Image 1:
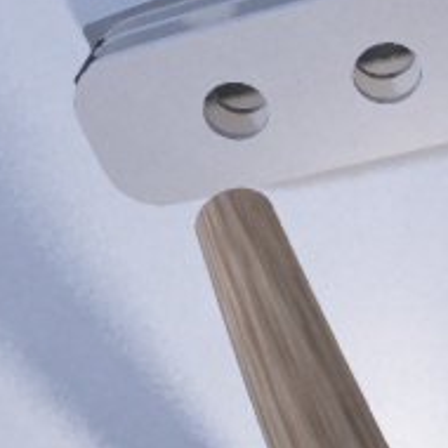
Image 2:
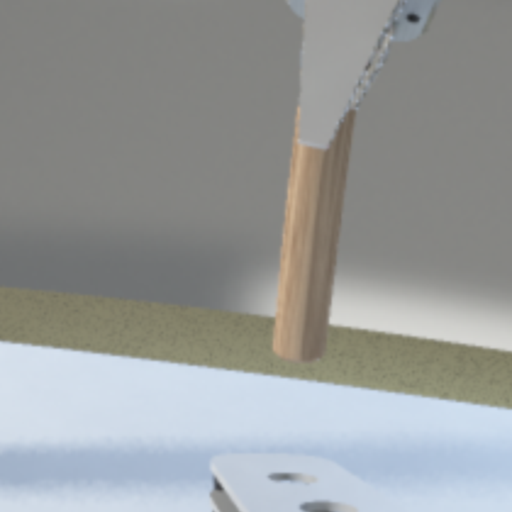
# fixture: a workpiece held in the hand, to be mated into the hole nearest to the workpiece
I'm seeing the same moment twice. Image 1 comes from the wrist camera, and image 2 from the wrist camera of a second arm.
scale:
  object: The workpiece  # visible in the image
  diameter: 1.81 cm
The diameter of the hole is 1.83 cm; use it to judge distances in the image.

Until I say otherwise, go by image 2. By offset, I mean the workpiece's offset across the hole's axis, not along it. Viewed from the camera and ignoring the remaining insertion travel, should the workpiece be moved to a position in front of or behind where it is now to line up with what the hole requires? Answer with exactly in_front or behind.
behind
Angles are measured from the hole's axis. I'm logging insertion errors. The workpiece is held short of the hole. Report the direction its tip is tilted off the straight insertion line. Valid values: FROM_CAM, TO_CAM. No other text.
FROM_CAM
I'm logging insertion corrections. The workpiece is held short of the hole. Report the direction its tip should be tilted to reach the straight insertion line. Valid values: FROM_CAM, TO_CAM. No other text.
TO_CAM
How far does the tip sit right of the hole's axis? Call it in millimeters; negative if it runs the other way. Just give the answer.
-0.9
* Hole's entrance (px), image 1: (235, 111)
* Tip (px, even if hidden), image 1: (233, 216)
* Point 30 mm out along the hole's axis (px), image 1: (222, 177)
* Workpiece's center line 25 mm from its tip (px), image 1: (262, 290)
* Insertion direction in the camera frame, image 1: [-0.02, -0.55, 0.84]
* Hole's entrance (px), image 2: (292, 477)
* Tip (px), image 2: (298, 355)
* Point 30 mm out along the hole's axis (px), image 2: (298, 394)
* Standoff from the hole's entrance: 43.7 mm
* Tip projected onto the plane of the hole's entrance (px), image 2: (290, 480)
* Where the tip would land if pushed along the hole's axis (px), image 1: (250, 114)
